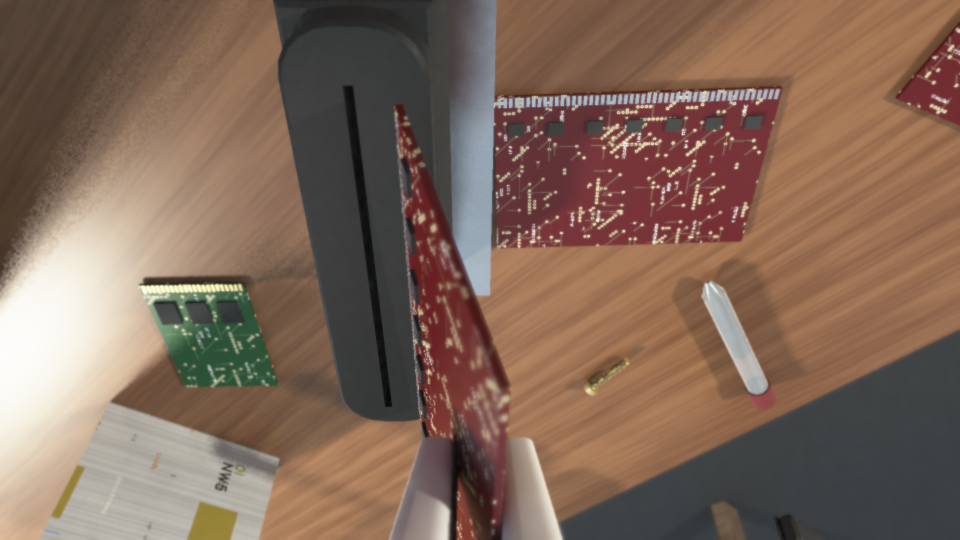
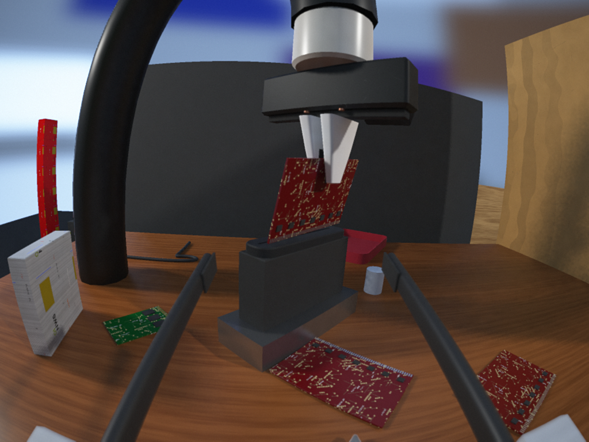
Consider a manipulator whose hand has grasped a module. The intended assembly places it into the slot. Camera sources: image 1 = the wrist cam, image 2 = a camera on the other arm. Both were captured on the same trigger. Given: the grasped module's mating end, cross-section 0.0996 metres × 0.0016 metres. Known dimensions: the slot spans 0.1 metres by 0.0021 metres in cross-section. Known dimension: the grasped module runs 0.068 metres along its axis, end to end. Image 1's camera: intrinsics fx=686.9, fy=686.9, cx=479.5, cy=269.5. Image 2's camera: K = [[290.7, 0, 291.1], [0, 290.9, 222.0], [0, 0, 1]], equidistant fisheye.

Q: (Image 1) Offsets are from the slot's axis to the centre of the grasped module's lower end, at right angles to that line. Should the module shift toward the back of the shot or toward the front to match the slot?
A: Toward the back
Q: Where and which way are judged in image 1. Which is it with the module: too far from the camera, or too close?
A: Too close to the camera, 2.1 mm.
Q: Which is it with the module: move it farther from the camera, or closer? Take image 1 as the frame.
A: Move it farther from the camera, 2.1 mm.
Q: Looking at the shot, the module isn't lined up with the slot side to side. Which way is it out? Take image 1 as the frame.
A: Right
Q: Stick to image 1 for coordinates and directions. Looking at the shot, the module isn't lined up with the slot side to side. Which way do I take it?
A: Left
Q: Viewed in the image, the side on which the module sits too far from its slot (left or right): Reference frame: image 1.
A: Right
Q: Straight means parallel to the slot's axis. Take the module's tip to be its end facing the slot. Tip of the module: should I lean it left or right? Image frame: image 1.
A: Right.
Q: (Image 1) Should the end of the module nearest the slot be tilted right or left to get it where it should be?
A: right
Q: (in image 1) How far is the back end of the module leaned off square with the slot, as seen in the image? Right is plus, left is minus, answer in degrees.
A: 16°
